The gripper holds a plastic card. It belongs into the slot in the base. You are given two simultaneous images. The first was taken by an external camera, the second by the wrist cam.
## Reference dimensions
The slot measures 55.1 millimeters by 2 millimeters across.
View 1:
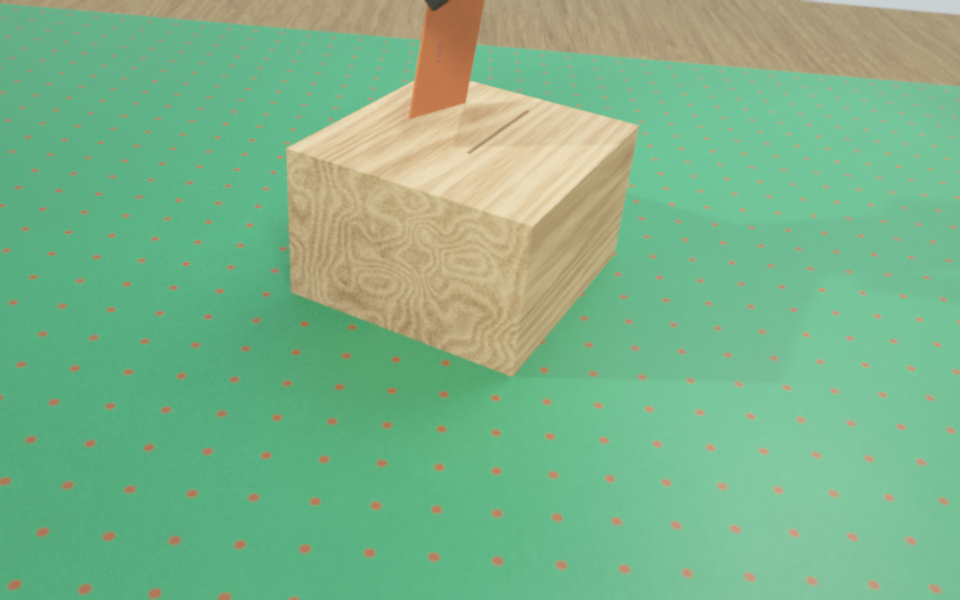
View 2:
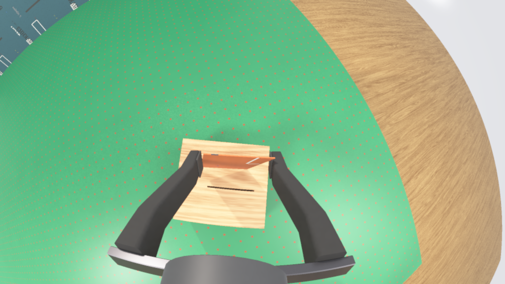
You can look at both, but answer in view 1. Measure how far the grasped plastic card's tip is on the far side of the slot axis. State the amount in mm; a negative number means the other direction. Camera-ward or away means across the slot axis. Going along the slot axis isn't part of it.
1.9

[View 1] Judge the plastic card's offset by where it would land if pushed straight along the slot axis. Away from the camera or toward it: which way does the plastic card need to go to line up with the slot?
toward

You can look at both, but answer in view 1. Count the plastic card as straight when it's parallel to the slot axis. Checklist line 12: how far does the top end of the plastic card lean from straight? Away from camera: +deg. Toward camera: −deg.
10°

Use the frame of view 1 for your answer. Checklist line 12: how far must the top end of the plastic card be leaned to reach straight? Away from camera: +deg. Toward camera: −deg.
-10°

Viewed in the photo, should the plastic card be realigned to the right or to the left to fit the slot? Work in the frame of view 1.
Right

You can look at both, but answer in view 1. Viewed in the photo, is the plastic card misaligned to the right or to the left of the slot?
Left

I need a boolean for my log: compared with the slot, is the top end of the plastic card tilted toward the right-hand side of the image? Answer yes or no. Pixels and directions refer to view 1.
yes

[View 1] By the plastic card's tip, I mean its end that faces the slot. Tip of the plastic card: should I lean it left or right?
Right.

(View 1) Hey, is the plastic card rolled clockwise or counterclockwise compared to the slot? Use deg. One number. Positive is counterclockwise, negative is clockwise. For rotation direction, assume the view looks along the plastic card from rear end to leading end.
4

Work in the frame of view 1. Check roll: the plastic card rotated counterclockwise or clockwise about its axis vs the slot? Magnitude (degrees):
Counterclockwise, 4°

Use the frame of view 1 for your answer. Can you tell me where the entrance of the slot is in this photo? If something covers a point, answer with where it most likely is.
(499, 130)

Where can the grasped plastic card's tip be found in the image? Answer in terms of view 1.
(438, 110)

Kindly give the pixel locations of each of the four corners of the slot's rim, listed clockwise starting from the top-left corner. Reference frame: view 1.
(465, 152), (526, 110), (530, 111), (470, 153)

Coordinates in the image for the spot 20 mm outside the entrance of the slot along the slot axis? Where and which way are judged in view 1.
(504, 82)

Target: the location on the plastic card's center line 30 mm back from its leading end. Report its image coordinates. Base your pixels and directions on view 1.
(452, 33)

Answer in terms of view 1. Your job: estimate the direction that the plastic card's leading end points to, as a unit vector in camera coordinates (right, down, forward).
[-0.19, 0.90, 0.39]

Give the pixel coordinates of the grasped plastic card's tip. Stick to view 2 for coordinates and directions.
(224, 167)

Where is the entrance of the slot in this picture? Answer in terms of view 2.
(230, 188)

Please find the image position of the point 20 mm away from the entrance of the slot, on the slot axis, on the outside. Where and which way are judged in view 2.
(230, 188)

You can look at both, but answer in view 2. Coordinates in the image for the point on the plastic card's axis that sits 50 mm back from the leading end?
(231, 162)

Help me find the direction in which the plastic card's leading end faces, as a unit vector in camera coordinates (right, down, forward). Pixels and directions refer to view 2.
[-0.26, 0.24, 0.94]

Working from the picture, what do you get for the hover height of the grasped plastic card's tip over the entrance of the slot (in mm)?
5.5 mm

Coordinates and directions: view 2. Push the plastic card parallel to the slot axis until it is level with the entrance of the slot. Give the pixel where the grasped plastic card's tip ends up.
(224, 168)

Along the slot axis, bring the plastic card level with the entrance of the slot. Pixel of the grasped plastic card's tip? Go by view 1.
(438, 123)

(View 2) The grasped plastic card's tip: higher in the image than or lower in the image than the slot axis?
Higher

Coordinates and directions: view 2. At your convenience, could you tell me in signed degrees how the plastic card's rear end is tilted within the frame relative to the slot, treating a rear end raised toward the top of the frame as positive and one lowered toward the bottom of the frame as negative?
-2°

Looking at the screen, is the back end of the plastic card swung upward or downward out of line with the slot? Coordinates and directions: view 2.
downward
